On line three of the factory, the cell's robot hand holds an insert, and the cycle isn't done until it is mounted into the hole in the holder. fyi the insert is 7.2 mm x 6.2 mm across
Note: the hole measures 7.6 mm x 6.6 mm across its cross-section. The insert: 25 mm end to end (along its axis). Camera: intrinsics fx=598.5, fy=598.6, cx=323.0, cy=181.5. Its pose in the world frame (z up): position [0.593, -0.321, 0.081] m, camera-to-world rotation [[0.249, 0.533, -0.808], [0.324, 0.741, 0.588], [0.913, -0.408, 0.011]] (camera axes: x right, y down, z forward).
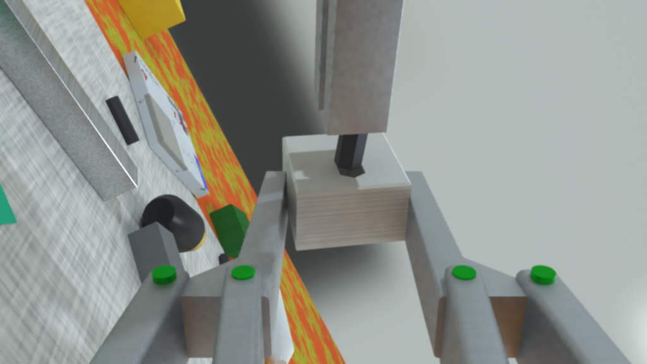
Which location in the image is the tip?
(347, 164)
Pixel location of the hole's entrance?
(351, 169)
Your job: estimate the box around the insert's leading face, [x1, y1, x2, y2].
[334, 159, 360, 170]
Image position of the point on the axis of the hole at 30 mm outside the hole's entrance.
(358, 58)
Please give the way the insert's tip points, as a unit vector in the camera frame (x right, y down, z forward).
[-0.16, 0.89, 0.42]
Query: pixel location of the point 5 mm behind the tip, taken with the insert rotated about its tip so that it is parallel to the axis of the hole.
(348, 147)
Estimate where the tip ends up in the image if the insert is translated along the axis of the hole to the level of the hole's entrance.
(347, 168)
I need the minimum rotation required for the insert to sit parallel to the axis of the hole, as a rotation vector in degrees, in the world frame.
[10, 2, 5]
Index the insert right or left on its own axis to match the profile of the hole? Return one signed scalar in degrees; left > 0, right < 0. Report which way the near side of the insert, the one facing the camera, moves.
2
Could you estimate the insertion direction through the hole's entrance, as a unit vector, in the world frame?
[0.00, 0.93, -0.36]
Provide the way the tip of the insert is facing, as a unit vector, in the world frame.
[0.10, 0.86, -0.51]
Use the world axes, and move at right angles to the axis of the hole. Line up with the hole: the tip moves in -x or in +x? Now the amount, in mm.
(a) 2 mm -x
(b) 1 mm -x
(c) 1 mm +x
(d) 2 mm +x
c
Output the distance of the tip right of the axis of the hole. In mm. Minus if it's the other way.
-1
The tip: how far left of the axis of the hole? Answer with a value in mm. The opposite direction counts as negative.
1
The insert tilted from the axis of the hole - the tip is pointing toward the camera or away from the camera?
Toward
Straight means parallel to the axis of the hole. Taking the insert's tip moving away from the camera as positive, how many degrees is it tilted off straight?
-8°
